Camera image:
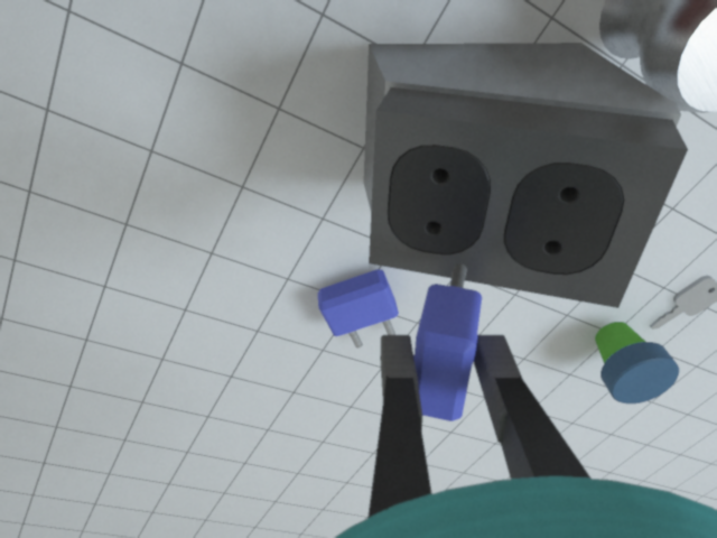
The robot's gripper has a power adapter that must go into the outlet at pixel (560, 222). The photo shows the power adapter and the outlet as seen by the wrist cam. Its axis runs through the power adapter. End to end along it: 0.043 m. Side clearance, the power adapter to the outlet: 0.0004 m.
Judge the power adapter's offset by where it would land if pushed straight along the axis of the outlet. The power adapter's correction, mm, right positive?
31 mm
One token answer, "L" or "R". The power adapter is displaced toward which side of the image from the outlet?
L
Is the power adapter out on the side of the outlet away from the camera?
Yes
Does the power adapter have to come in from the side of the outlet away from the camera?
Yes
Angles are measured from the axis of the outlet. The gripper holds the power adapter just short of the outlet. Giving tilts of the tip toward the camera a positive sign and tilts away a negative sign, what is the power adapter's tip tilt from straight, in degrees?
+2°
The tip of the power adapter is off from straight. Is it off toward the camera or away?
toward
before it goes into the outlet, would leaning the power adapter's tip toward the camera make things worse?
yes
